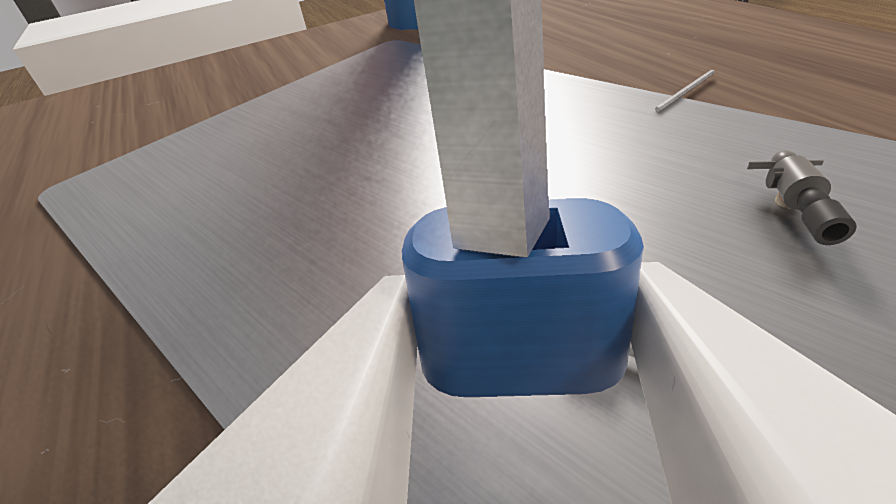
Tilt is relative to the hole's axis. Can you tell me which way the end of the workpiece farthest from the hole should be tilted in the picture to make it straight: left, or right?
Right
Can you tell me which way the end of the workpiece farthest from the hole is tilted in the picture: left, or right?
Left
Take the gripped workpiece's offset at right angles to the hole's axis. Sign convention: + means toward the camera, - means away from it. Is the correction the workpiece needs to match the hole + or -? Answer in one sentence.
The correction is -.
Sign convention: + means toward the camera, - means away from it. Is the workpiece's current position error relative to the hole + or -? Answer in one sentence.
The error is +.
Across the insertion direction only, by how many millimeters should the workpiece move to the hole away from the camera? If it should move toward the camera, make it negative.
+3 mm
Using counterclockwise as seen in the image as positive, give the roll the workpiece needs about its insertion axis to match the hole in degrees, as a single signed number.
22
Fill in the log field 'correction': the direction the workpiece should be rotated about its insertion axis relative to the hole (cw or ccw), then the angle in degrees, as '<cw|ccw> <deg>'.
ccw 22
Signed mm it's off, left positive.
3 mm
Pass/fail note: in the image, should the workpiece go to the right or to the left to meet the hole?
To the right
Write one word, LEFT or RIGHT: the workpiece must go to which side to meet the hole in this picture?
RIGHT
